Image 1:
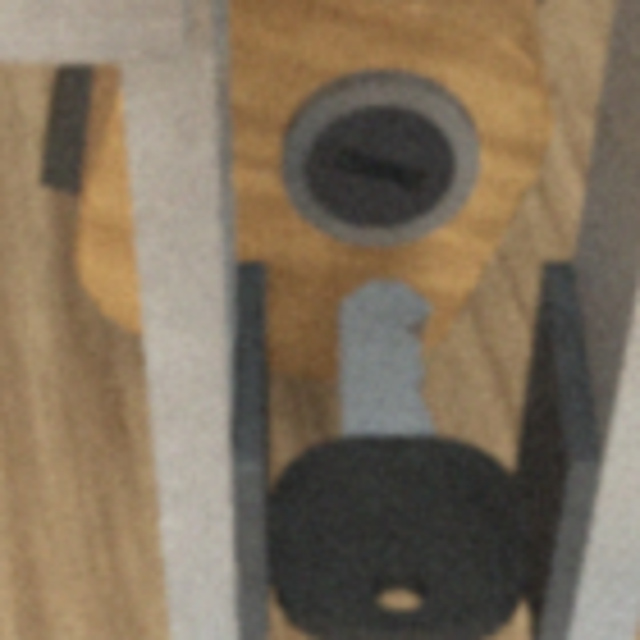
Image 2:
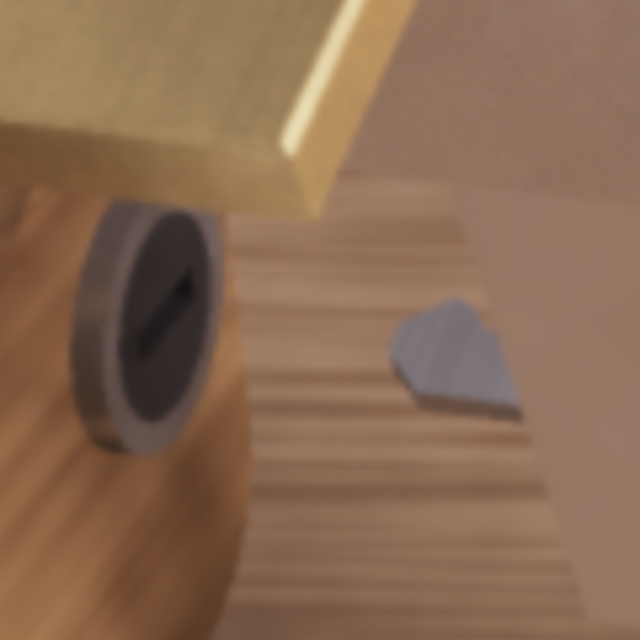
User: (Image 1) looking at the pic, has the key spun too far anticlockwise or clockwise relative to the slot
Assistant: anticlockwise
